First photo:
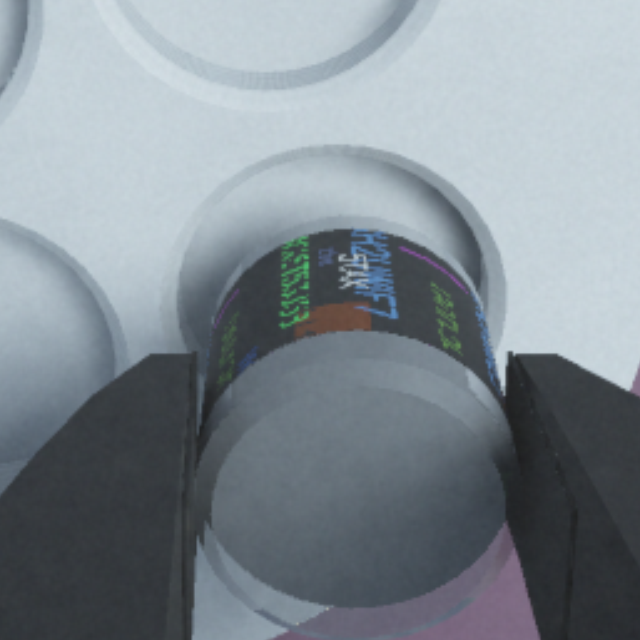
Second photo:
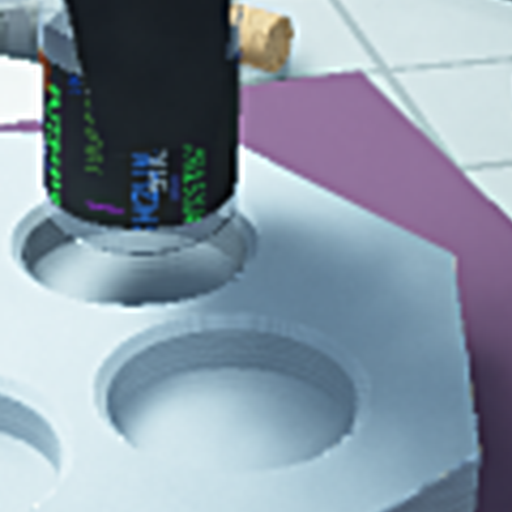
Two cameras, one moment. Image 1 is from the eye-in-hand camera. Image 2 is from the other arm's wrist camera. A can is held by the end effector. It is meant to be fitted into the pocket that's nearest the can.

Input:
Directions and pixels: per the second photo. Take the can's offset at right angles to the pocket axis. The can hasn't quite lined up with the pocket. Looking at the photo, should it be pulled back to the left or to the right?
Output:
It should be pulled back to the left.
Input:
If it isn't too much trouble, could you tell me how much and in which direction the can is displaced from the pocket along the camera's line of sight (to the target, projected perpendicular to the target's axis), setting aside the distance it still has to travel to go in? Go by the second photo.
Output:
1.8 mm away from the camera
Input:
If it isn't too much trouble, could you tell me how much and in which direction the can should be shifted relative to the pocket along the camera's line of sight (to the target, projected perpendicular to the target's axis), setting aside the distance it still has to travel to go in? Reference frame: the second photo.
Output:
1.8 mm toward the camera
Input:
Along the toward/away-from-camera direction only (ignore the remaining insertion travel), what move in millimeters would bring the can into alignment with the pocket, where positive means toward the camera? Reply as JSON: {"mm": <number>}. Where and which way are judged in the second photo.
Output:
{"mm": 1.8}
